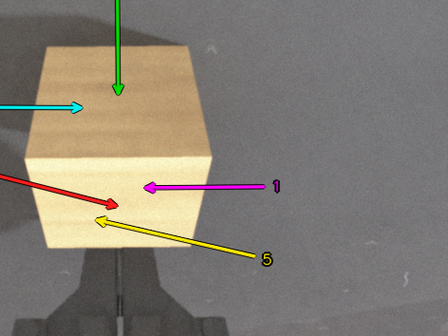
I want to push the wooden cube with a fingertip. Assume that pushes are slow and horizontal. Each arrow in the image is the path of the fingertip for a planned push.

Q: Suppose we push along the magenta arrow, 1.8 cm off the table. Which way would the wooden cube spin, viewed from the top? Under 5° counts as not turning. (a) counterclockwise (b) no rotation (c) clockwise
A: c
